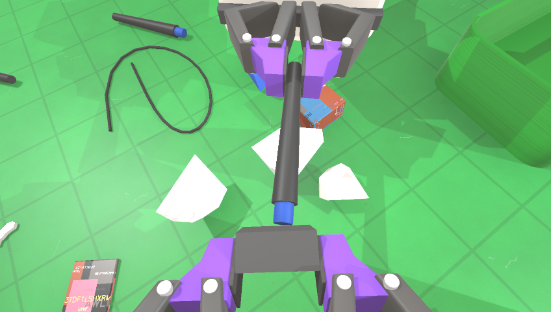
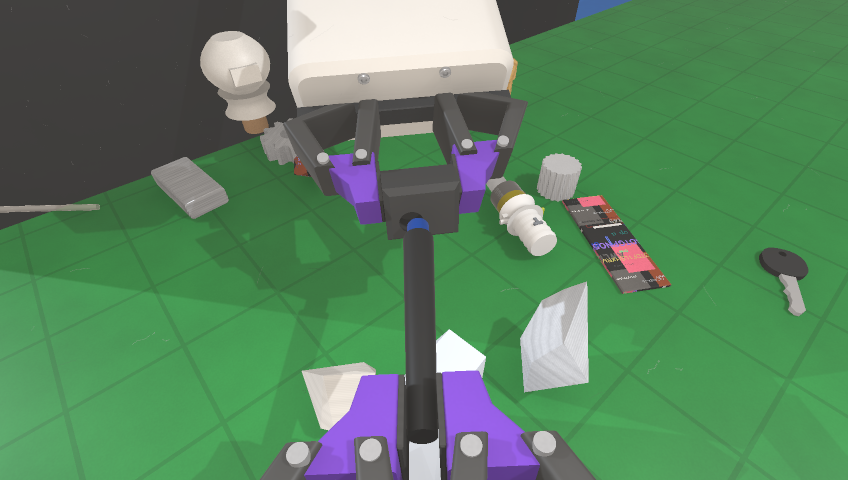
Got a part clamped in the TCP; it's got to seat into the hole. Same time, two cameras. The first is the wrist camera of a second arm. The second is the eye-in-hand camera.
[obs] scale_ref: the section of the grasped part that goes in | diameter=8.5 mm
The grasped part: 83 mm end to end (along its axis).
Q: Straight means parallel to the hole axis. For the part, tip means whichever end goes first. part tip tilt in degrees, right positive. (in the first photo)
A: -6
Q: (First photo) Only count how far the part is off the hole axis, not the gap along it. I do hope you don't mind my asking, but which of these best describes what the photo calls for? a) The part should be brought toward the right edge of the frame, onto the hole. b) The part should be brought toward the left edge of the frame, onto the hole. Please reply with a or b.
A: a
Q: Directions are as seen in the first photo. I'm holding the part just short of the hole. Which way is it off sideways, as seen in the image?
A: Left.
